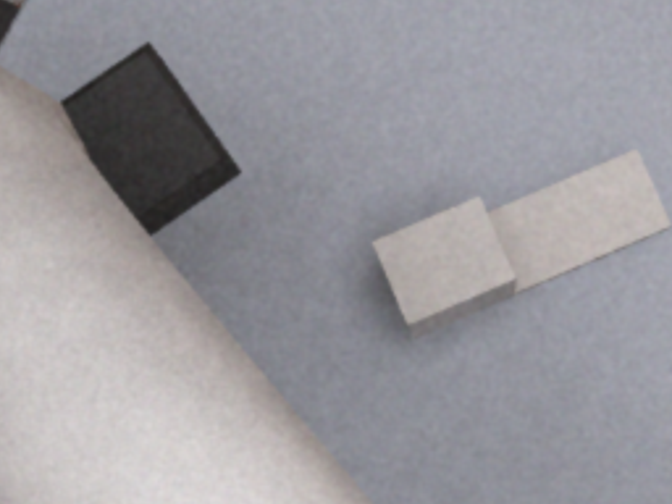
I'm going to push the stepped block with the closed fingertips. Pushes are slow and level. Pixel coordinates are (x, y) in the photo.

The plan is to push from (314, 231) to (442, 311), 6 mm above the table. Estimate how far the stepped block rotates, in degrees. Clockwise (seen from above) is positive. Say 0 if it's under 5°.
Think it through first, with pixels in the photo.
In the photo, it goes mostly right.
The center of mass is at (476, 258). Projected to the push's height, it's at (477, 264).
The push's line passes below the center of mass.
Pushing right, below the center of mass, turns it counterclockwise.
Answer: -29
